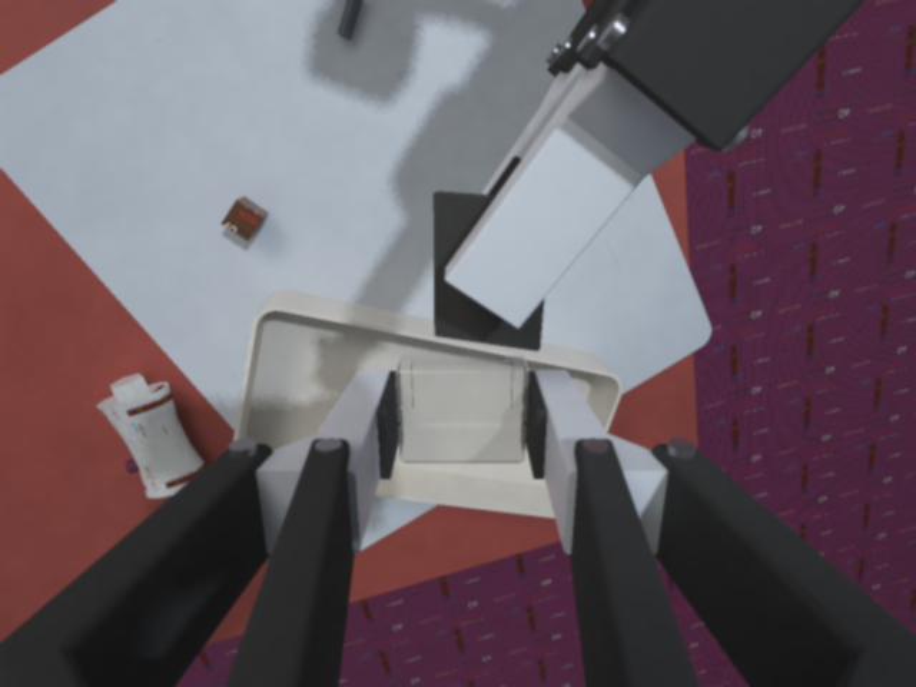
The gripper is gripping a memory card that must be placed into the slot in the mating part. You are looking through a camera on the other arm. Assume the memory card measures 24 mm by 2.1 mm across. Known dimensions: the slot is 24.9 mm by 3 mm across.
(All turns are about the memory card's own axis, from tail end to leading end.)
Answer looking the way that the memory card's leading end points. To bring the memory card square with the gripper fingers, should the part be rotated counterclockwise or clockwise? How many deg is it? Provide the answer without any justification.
Counterclockwise, 18 degrees

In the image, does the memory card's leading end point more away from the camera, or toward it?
Away

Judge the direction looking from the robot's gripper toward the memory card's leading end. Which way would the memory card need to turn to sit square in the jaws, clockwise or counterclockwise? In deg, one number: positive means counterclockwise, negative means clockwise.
18

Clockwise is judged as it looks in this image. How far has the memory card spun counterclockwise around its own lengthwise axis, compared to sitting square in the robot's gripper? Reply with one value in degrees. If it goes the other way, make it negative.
-18

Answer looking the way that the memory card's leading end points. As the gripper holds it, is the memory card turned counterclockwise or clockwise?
Clockwise
